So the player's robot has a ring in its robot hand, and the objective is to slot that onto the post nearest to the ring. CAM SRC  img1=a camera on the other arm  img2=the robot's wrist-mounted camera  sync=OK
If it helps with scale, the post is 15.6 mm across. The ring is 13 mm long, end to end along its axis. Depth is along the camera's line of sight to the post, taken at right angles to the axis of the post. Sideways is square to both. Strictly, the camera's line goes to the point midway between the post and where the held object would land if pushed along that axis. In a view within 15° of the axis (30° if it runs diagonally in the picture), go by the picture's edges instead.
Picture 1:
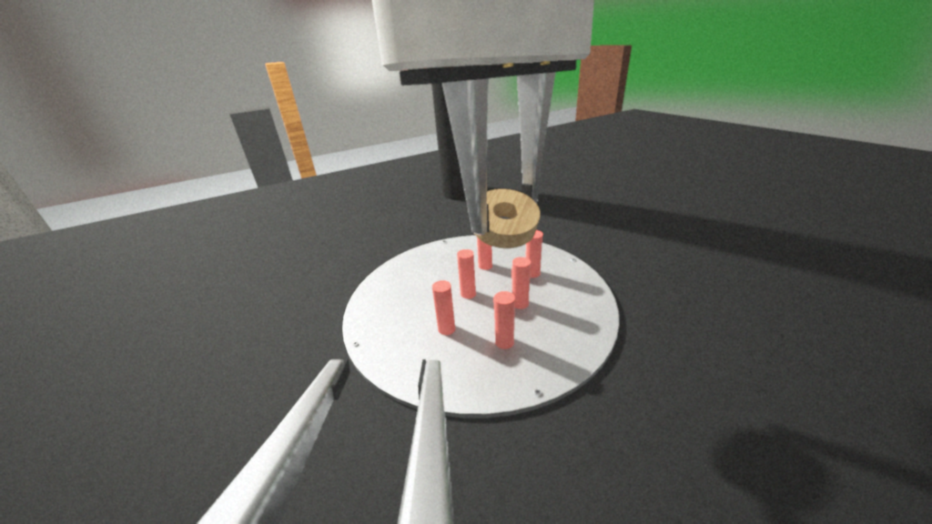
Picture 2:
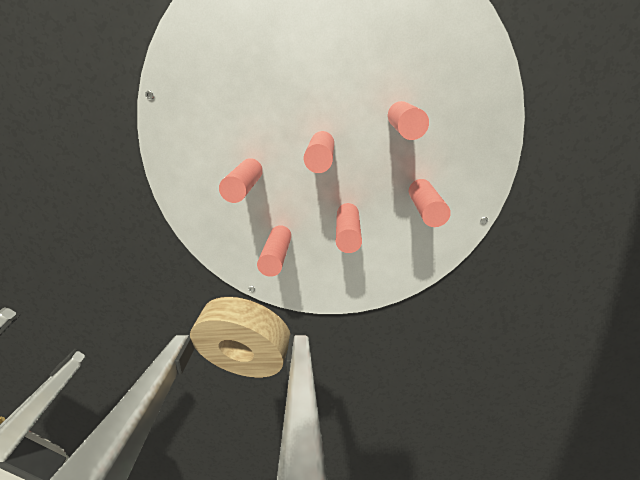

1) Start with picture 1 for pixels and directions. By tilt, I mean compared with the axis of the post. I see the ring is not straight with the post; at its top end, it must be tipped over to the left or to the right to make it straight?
It must be tipped to the left.
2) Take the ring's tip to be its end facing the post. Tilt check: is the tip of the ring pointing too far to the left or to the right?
left
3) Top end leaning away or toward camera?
toward
